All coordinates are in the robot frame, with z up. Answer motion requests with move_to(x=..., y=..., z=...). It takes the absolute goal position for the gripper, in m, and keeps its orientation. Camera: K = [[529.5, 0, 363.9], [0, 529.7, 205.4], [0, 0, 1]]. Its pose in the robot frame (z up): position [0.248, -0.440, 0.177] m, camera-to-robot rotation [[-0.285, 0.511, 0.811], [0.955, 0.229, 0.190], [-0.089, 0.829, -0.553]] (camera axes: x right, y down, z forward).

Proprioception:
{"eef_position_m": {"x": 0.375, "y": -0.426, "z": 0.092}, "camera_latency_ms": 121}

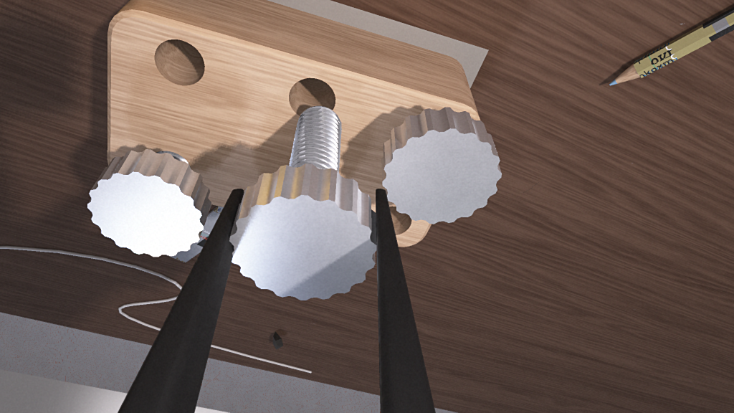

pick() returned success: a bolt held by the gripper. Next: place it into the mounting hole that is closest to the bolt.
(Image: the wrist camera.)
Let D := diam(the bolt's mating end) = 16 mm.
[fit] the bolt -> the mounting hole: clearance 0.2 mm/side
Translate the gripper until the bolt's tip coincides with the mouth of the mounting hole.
move_to(x=0.369, y=-0.431, z=0.087)
